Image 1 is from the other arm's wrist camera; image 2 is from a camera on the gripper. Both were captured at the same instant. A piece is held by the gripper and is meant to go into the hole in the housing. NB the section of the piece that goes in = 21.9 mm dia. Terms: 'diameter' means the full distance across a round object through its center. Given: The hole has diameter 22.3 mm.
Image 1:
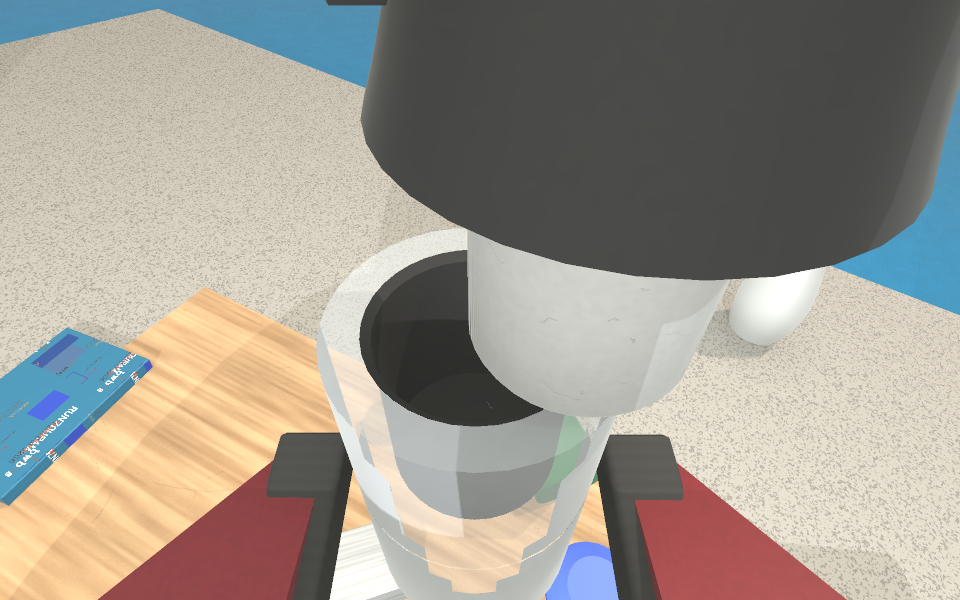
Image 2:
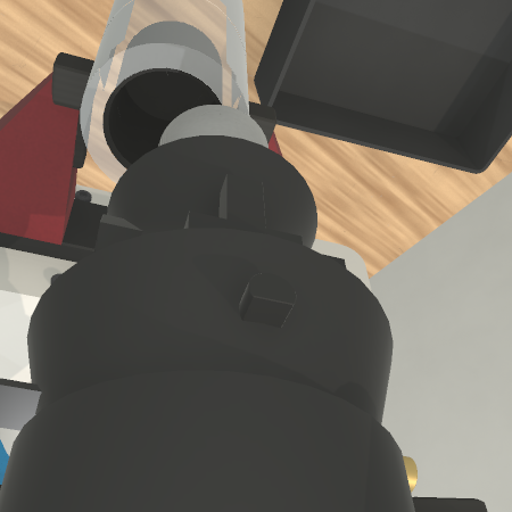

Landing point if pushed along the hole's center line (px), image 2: (213, 150)
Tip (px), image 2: (213, 154)

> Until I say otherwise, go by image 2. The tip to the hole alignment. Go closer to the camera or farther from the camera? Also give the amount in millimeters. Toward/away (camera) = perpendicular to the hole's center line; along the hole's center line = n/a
Closer, 3 mm

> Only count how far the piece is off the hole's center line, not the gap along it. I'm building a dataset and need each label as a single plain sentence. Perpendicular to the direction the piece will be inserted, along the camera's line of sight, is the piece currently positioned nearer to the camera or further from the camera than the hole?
It is positioned further from the camera.
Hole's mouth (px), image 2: (165, 130)
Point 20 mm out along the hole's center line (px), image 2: (157, 190)
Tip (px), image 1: (576, 327)
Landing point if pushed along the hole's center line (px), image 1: (574, 337)
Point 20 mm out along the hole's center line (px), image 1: (475, 156)
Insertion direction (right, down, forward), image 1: [0.00, 0.70, 0.72]
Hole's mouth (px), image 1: (475, 324)
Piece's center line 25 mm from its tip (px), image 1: (629, 83)
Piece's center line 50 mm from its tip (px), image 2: (208, 345)
